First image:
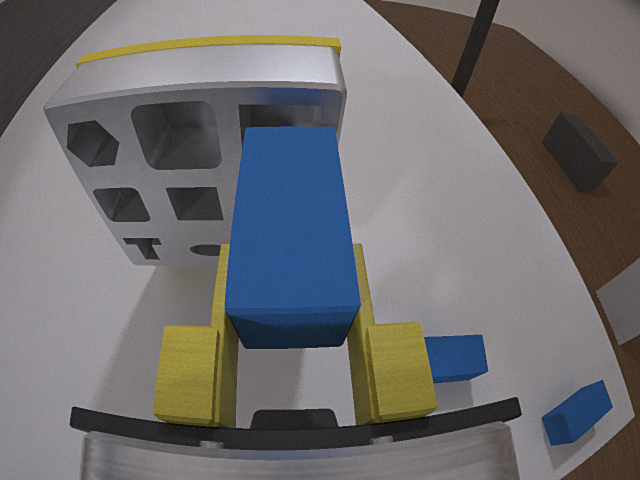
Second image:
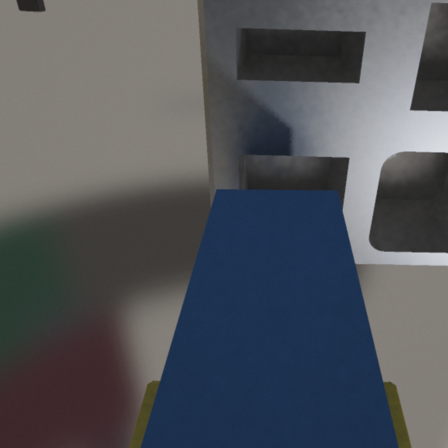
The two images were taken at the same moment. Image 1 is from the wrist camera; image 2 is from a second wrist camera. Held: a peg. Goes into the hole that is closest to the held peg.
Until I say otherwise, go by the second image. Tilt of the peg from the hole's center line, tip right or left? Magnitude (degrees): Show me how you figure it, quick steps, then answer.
Tip at (276, 235)
50 mm back along its center line: (272, 398)
If it were straight, that would be at (276, 397)
The difference has a component of 3.5 px left
At about 5.18 px/mm, that's 3.5 / 5.18 = 0.7 mm
Its back end leans asin(0.7 / 50) = 1° that way, so its tip points right
=> Right, 1°

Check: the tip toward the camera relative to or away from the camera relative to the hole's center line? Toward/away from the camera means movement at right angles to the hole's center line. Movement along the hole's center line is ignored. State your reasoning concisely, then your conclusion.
The second image: tip at (276, 235), hole at (291, 202)
The first image: tip at (290, 157), hole at (279, 137)
Let g be the gap along the axis, d the offset away from the second image's camera, and s the offset to the right in the second image
s ≈ -5.1 mm
In the second image it looks 9.8 mm out along the axis: 0.55 g + 0.84 d + 0.03 s = 9.8
In the first image it looks 8.6 mm out along the axis: 0.62 g - 0.78 d + 0.08 s = 8.6
Solving: g = 16.1 mm, d = 1.3 mm
=> Away
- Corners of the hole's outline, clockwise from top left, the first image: (238, 104), (322, 106), (315, 165), (243, 164)
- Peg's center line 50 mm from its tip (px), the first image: (291, 259)
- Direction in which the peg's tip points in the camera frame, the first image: [-0.07, -0.82, 0.56]
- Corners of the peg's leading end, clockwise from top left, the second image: (221, 190), (332, 191), (325, 274), (227, 273)
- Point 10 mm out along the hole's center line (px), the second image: (292, 219)
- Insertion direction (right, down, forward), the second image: [0.00, -0.47, 0.88]
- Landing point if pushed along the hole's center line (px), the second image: (277, 206)
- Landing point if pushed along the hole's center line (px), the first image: (290, 134)

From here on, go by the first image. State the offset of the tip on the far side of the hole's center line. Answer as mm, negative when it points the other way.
-1.6

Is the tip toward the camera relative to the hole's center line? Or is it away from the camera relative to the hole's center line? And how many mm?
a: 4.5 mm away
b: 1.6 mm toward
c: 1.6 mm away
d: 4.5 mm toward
b
